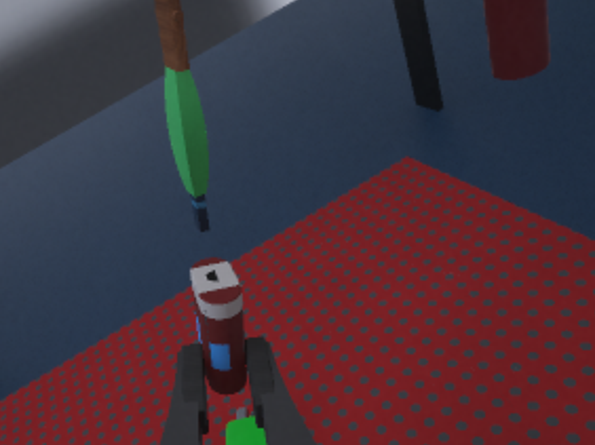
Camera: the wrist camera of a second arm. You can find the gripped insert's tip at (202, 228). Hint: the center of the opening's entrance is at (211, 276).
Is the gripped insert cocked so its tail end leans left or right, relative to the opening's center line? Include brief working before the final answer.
Tip at (202, 228)
50 mm back along its center line: (174, 48)
If it were straight, that would be at (183, 46)
The difference has a component of 9.1 px left
At about 4.28 px/mm, that's 9.1 / 4.28 = 2.1 mm
Its tail end leans asin(2.1 / 50) = 2° that way, so its tip points right
Answer: left
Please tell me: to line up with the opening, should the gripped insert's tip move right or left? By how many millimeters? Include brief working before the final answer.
Tip at (202, 228), opening at (211, 276)
Gap along the axis ≈ 13.4 mm
Pushed straight in, it lands at (205, 266)
Its miss has a component of 4.8 px left
Scale that way ≈ 3.36 px/mm
Offset = 4.8 / 3.36 = 1.4 mm
Answer: 1.4 mm right
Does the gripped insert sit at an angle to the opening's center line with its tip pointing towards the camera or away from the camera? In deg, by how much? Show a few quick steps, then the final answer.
Tip at (202, 228)
50 mm back along its center line: (174, 48)
If it were straight, that would be at (183, 46)
The difference has a component of 0.3 px towards the camera
At about 1.04 px/mm, that's 0.3 / 1.04 = 0.3 mm
Its tail end leans asin(0.3 / 50) = 0° that way
Answer: 0°
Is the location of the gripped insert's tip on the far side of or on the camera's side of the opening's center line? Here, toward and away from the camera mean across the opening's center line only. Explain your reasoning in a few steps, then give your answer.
Tip at (202, 228), opening at (211, 276)
Gap along the axis ≈ 13.4 mm
Pushed straight in, it lands at (205, 266)
Its miss has a component of 10.7 px away from the camera
Scale that way ≈ 1.98 px/mm
Offset = 10.7 / 1.98 = 5.4 mm
Answer: far side
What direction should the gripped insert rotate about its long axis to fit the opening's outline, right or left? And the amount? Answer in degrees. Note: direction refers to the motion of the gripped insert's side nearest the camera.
Can't tell exactly from this view: probably between 55° left and 8° left. I'd look again from closer, or from another side.
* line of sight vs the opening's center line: 53°
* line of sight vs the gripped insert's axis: 58°
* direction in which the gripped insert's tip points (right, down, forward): [0.12, 0.81, 0.58]
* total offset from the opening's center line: 5.6 mm
